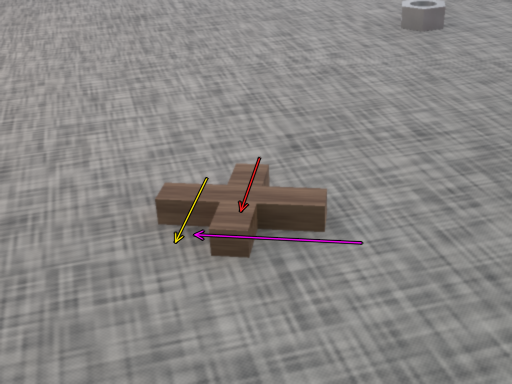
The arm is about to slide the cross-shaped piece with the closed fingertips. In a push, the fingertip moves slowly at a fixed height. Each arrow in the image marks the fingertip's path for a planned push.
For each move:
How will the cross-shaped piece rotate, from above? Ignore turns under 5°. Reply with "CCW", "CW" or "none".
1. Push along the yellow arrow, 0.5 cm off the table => CCW
